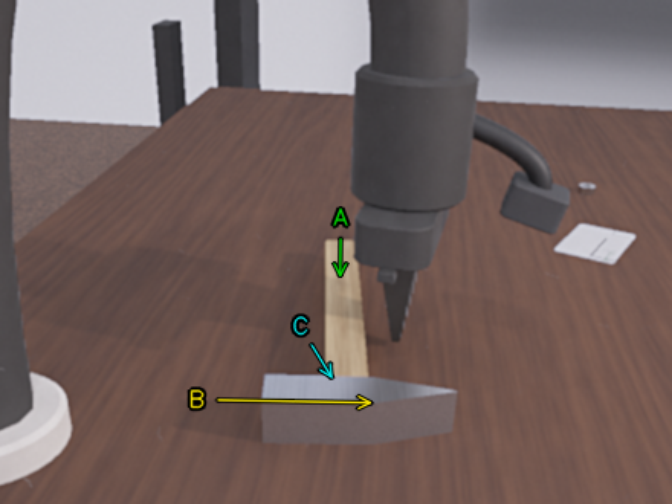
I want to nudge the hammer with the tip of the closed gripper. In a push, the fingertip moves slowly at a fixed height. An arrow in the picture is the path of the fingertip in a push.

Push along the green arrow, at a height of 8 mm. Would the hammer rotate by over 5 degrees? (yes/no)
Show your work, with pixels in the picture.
The push goes from (340, 238) to (340, 275).
In the picture, it goes mostly down.
The center of mass is at (341, 395). Projected to the push's height, it's at (340, 402).
The push's line passes through the center of mass.
Pushing down, through the center of mass, slides it with almost no turn.
Answer: no
